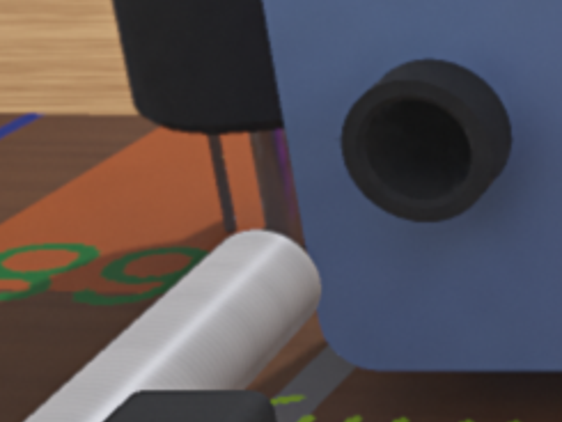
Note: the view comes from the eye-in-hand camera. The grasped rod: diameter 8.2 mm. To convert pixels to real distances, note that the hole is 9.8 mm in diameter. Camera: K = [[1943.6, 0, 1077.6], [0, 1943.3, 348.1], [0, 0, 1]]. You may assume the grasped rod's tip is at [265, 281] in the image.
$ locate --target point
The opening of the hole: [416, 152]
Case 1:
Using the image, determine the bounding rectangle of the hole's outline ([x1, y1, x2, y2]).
[363, 101, 469, 201]

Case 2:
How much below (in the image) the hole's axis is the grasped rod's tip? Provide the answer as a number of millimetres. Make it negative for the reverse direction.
-1.7

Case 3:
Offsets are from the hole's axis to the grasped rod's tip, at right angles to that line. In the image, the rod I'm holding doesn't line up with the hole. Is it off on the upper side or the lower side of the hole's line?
upper

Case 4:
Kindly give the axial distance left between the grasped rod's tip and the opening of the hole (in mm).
35.6 mm

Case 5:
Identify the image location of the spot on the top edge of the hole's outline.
[409, 101]

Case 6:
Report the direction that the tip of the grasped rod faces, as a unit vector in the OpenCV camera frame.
[0.00, -0.41, 0.91]

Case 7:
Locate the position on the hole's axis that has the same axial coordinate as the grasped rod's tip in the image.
[270, 302]

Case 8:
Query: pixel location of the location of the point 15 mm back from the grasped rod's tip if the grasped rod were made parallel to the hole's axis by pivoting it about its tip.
[181, 365]

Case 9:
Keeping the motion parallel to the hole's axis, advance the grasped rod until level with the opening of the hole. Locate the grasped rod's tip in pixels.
[413, 135]

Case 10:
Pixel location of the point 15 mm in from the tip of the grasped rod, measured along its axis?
[181, 365]

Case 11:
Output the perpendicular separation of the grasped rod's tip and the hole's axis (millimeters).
1.7 mm
